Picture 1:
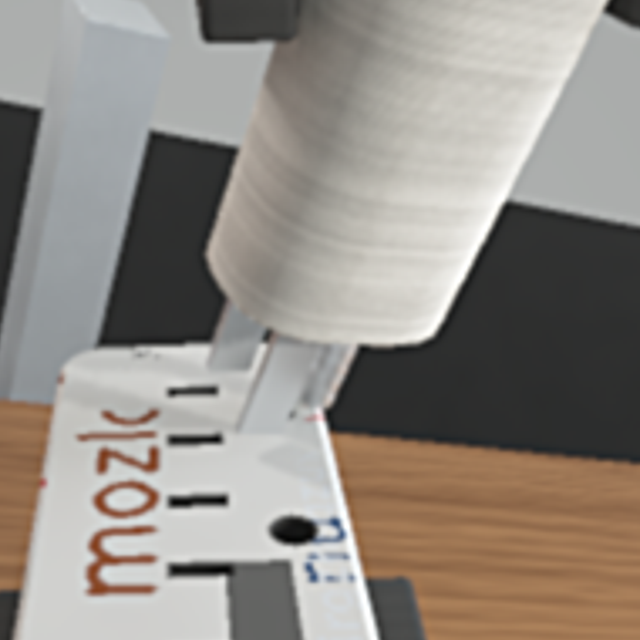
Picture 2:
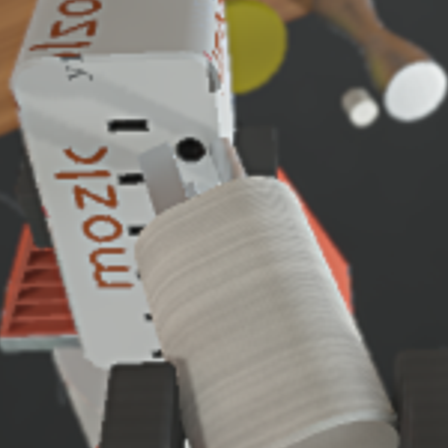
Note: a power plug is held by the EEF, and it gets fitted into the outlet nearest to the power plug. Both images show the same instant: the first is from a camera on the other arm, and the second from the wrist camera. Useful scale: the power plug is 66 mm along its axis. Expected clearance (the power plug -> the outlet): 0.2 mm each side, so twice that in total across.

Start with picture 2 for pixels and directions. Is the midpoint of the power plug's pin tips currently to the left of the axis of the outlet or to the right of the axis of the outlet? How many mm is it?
6.1 mm right
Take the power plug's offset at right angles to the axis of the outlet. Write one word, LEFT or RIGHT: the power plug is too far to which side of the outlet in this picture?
RIGHT
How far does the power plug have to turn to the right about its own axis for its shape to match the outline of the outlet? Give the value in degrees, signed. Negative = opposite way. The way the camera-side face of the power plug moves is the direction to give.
18
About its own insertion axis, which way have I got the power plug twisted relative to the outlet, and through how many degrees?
Counterclockwise, through 18 degrees.
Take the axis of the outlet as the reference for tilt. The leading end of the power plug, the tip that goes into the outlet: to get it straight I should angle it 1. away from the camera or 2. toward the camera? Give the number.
1
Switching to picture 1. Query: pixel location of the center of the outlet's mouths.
[231, 413]
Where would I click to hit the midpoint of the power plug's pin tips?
[275, 400]
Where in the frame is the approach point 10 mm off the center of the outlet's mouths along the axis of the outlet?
[230, 349]
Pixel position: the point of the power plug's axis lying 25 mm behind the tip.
[339, 247]
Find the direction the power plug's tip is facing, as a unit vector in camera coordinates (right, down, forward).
[-0.25, 0.73, 0.63]
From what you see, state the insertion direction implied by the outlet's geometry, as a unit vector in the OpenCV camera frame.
[0.03, 0.84, 0.54]
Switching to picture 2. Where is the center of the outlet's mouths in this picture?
[159, 151]
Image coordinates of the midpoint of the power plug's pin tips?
[191, 157]
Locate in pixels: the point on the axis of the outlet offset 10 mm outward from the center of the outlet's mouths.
[155, 185]
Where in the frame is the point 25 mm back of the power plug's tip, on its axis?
[228, 257]
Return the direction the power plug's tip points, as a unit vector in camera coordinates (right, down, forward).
[-0.32, -0.73, 0.61]
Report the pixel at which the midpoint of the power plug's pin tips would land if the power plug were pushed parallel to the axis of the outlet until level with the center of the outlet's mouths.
[191, 151]
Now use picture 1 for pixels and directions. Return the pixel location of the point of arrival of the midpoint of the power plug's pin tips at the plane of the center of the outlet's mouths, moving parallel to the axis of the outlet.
[275, 412]
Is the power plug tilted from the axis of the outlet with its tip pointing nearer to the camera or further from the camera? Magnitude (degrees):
8 deg further
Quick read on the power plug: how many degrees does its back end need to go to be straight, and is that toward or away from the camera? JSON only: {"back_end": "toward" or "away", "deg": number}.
{"back_end": "away", "deg": 8}
